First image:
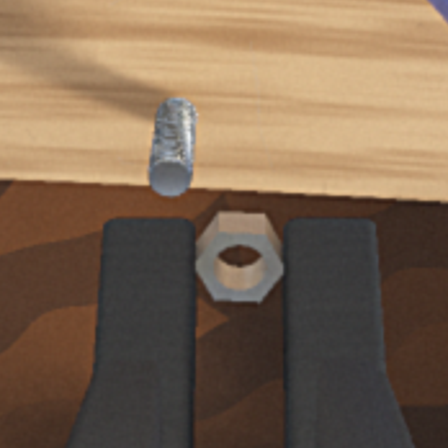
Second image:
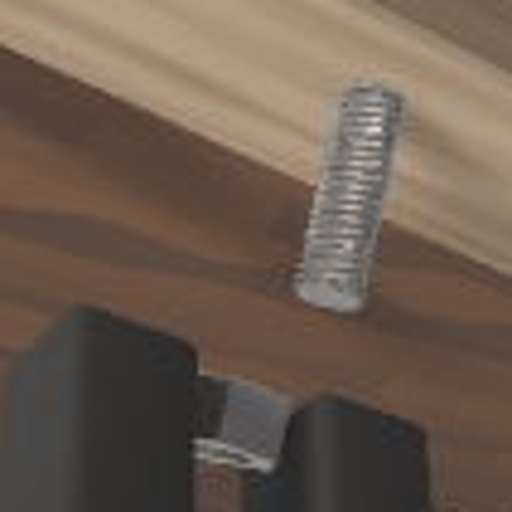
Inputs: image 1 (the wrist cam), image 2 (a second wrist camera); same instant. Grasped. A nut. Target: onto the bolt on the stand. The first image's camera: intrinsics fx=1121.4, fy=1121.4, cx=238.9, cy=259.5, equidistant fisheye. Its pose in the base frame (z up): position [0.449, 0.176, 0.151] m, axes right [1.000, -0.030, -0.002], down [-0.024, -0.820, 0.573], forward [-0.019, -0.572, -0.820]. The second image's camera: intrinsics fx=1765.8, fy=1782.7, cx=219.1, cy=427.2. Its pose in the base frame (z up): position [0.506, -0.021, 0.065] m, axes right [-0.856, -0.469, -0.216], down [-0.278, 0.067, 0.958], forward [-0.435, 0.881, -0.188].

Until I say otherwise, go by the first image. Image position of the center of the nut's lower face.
(239, 245)
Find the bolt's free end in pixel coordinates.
(169, 178)
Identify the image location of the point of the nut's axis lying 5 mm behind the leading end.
(239, 267)
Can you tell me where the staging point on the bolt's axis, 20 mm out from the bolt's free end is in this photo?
(160, 267)
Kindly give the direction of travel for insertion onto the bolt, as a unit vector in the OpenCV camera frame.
[0.00, -0.57, 0.82]
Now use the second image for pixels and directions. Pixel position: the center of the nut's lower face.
(228, 387)
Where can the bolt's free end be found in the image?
(328, 298)
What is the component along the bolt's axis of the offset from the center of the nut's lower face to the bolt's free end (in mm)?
10.7 mm
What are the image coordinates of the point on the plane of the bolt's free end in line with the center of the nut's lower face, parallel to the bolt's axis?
(257, 256)
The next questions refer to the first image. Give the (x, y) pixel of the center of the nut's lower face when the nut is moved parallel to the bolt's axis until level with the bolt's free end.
(239, 200)
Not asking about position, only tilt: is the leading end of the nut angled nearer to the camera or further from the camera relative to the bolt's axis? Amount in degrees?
further, 3.0°
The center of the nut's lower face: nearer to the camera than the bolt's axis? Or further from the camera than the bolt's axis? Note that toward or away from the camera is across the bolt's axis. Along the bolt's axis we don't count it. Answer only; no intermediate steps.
further
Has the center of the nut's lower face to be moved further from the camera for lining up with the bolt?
no
